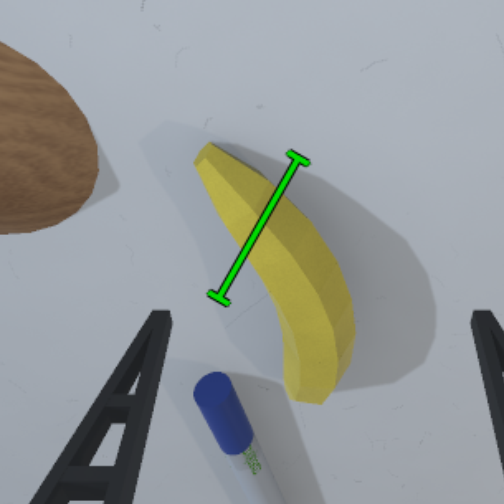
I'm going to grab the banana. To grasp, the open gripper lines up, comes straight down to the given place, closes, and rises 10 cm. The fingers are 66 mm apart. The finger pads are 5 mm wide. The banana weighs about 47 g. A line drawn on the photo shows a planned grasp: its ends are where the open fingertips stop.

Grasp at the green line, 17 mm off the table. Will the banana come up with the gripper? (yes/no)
no
